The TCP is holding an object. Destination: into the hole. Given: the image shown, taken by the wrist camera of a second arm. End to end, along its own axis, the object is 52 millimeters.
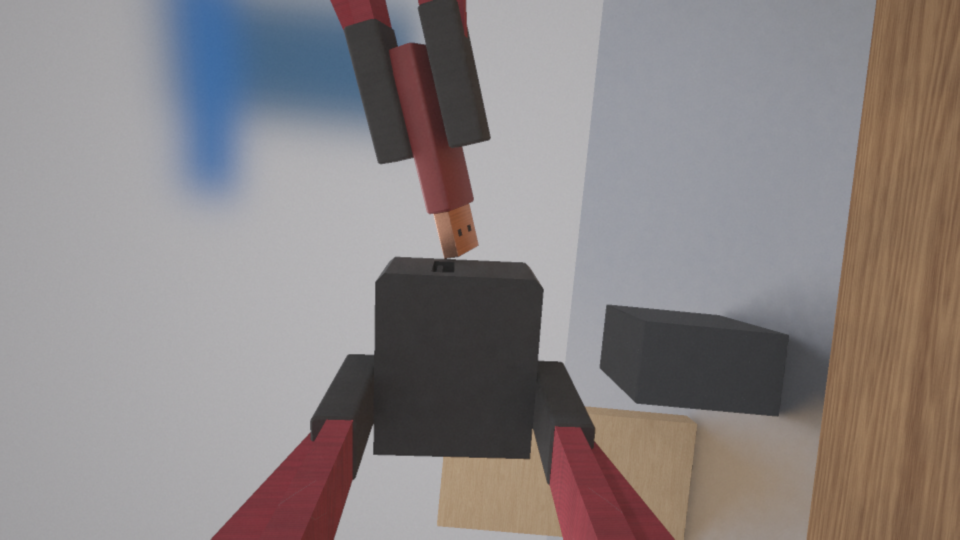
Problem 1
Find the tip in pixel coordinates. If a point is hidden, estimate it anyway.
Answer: (462, 252)
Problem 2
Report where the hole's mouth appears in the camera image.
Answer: (443, 266)
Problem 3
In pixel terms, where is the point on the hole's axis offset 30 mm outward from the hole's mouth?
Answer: (448, 137)
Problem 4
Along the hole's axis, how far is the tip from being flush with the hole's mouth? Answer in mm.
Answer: 1.3 mm
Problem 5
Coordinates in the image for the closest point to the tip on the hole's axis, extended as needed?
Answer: (443, 261)
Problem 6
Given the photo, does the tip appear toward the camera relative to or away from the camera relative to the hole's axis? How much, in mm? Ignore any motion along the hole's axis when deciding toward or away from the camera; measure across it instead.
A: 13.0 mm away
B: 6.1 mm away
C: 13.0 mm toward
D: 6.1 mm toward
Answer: A
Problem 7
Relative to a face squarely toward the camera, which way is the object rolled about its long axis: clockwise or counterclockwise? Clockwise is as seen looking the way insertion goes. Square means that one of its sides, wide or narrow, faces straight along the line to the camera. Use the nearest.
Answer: Clockwise
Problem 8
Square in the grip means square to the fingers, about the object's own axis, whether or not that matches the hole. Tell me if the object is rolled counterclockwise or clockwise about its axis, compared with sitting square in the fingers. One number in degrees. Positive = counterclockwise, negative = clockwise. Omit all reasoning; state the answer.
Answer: -16.6
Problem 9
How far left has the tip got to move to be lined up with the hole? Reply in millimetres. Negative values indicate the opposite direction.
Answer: 4.5
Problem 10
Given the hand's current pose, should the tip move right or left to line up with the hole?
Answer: Left
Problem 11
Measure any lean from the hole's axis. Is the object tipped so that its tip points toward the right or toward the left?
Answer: Its tip points toward the right.
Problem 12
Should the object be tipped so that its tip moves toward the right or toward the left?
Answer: Its tip should move toward the left.
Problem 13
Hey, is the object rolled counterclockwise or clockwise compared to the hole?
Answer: Clockwise
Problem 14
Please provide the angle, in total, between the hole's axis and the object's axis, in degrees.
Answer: 15.5°
